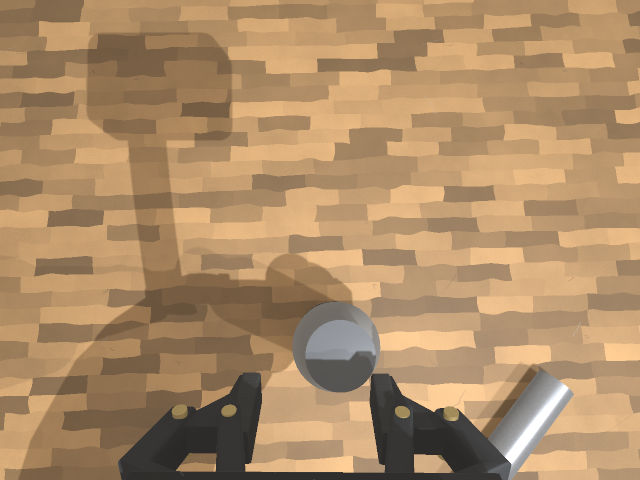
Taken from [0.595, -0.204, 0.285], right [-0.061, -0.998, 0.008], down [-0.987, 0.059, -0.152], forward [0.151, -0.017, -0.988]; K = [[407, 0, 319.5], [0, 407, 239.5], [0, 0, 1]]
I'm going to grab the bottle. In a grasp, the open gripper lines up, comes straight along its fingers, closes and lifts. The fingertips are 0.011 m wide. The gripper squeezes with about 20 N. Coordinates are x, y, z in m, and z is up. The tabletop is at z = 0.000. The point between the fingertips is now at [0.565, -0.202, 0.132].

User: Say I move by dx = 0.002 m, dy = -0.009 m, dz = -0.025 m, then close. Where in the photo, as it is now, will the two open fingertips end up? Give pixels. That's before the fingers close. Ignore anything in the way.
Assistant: [289, 369] and [382, 370]

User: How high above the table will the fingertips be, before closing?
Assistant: 0.107 m

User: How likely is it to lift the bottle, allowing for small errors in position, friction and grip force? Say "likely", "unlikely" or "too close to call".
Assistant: likely
